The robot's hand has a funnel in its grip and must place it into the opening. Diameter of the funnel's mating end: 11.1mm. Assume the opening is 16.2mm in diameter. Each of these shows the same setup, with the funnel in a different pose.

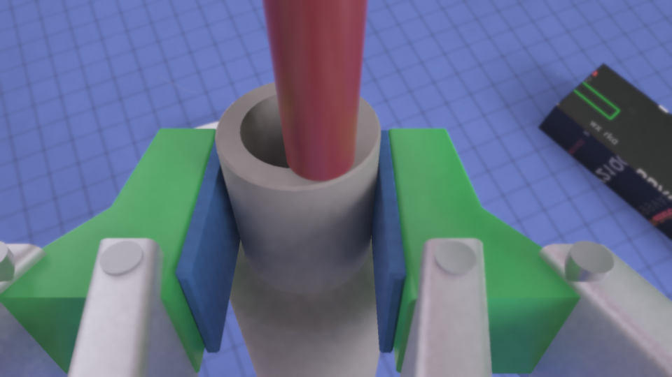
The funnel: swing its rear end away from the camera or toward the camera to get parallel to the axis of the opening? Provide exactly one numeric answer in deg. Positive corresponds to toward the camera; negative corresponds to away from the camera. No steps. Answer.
0

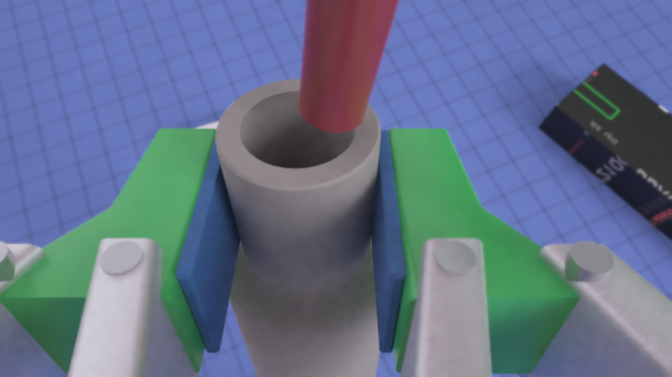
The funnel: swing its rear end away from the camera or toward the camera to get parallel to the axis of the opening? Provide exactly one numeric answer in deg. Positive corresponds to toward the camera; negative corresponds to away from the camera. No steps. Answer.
-2
